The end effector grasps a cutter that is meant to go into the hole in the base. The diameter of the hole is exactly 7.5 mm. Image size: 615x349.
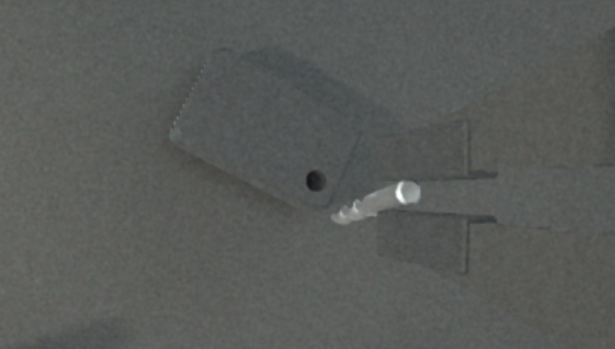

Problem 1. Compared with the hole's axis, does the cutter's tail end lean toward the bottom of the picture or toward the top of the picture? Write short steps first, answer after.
Leading end at [339, 216]
50 mm back along its center line: [394, 197]
If it were straight, that would be at [417, 220]
The difference has a component of 23.9 px toward the top of the picture
At about 4.48 px/mm, that's 23.9 / 4.48 = 5.3 mm
Its tail end leans asin(5.3 / 50) = 6° that way, so its leading end points toward the bottom of the picture
Final answer: up
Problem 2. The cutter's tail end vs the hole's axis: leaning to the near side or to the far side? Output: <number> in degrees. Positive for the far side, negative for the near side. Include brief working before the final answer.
If it were straight, the cutter would be seen about 21° from end-on
It's seen about 15° from end-on
Its tail end leans 21 - 15 = 6° to the near side, so its leading end points to the far side
Final answer: -6
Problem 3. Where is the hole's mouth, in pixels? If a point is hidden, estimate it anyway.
[316, 180]
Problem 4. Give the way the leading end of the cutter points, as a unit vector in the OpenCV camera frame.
[-0.13, 0.11, 0.99]
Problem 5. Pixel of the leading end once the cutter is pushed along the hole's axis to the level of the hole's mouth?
[317, 216]
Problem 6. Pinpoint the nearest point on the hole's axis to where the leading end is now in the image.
[337, 178]
